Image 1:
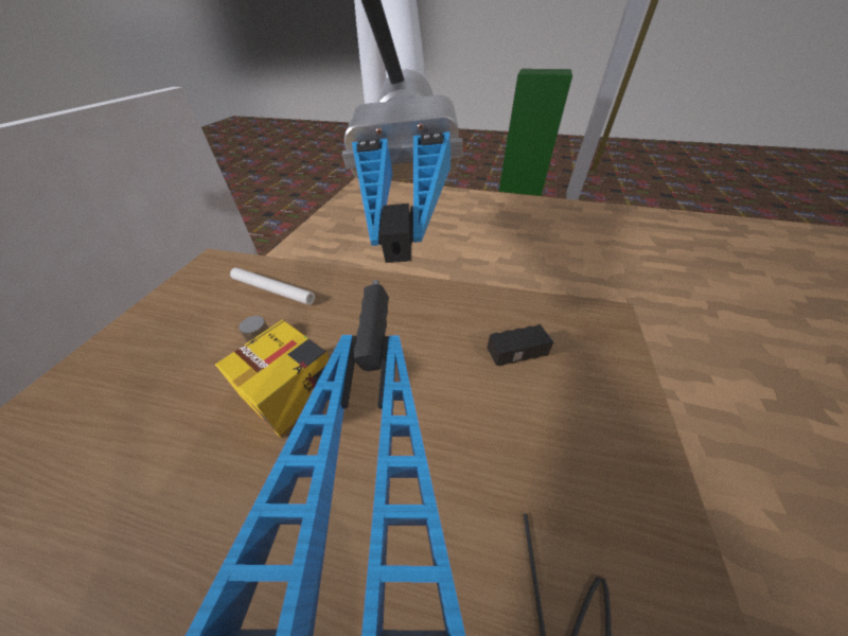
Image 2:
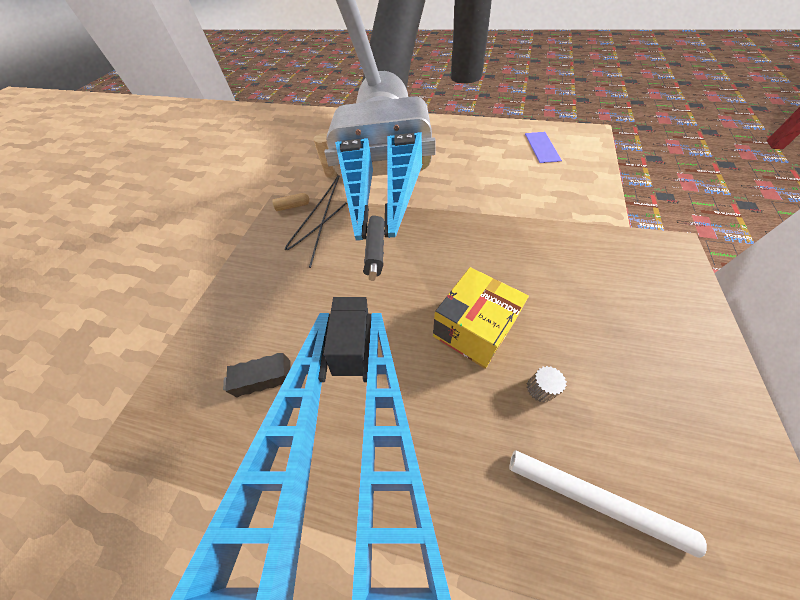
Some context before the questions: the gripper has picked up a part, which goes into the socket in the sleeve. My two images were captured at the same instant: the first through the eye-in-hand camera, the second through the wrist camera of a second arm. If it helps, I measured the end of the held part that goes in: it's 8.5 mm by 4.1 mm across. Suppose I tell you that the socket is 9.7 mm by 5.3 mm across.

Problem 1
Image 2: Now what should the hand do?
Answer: Turn the part 13° clockwise, as seen from its tail end. Move the part 10 mm left and 2 mm closer to the camera. Then push it straight in.
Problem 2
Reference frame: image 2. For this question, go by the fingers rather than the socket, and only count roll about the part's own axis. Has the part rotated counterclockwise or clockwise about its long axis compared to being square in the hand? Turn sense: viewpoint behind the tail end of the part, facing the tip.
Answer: counterclockwise
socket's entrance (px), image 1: [396, 248]
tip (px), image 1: [377, 285]
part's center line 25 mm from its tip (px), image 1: [373, 320]
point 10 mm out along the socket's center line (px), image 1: [395, 259]
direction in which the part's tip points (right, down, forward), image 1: [0.00, -0.77, 0.64]
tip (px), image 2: [372, 276]
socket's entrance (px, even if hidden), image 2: [352, 309]
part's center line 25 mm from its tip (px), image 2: [374, 248]
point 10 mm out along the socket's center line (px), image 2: [353, 295]
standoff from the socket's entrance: 27 mm
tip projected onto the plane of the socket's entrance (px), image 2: [370, 313]
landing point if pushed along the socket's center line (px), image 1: [381, 253]
